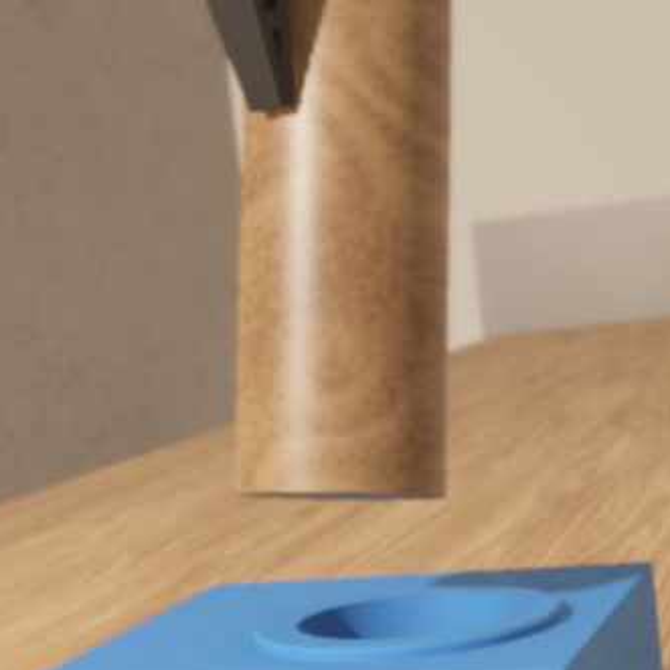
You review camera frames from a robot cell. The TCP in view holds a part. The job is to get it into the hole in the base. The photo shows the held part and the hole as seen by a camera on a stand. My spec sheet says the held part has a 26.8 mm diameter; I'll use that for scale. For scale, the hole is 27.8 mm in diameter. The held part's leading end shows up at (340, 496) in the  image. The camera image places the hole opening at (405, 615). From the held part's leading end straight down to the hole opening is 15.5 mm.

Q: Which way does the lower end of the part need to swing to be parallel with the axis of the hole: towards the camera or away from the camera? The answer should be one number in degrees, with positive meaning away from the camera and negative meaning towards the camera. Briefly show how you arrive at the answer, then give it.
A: If it were straight, the part would be seen about 83° from end-on
It's seen about 92° from end-on
Its back end leans 92 - 83 = 9° away from the camera, so its lower end points towards the camera
=> 9
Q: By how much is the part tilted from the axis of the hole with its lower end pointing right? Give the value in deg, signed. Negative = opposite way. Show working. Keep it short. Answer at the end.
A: Lower end at (340, 496)
50 mm back along its center line: (346, 111)
If it were straight, that would be at (294, 104)
The difference has a component of 50.5 px right
At about 7.91 px/mm, that's 50.5 / 7.91 = 6.4 mm
Its back end leans asin(6.4 / 50) = 7° that way, so its lower end points left
=> -7
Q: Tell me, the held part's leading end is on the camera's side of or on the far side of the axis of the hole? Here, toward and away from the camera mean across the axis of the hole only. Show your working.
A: Lower end at (340, 496), hole at (405, 615)
Gap along the axis ≈ 15.5 mm
Pushed straight in, it lands at (353, 614)
Its miss has a component of 6.2 px away from the camera
Scale that way ≈ 1.46 px/mm
Offset = 6.2 / 1.46 = 4.2 mm
=> Far side
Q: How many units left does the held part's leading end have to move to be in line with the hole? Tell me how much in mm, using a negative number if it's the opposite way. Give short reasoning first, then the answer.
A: Lower end at (340, 496), hole at (405, 615)
Gap along the axis ≈ 15.5 mm
Pushed straight in, it lands at (353, 614)
Its miss has a component of 51.1 px left
Scale that way ≈ 7.9 px/mm
Offset = 51.1 / 7.9 = 6.5 mm
=> -6.5
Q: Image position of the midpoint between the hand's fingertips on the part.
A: (345, 108)
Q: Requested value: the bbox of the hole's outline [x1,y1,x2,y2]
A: [296, 593, 516, 639]
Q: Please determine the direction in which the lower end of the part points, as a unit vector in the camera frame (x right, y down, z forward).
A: [-0.02, 1.00, -0.04]
